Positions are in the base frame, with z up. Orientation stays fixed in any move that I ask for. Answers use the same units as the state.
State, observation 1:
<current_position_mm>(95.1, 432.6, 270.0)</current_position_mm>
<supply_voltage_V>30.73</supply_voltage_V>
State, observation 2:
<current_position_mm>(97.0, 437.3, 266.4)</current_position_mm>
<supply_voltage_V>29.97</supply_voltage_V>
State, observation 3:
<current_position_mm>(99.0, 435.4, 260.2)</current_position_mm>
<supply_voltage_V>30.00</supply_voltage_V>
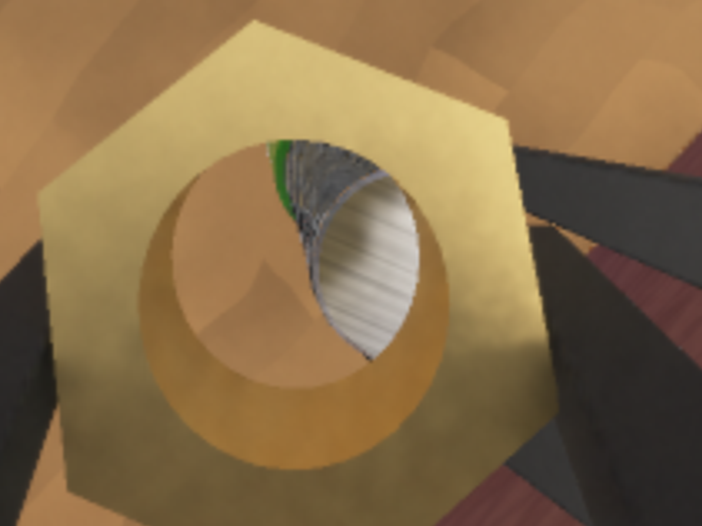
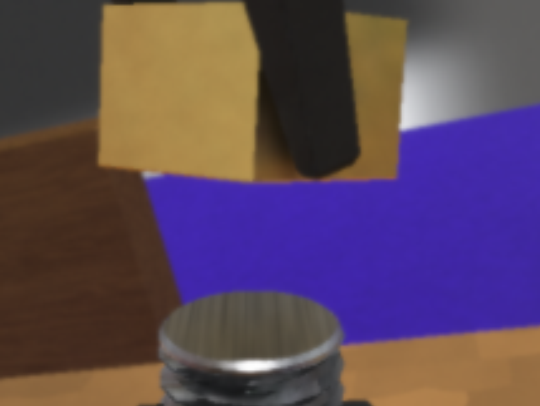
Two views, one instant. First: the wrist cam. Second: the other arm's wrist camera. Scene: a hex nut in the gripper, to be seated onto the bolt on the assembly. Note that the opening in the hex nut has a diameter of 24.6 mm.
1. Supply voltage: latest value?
30.00 V

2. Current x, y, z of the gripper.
(99.0, 435.4, 260.2)
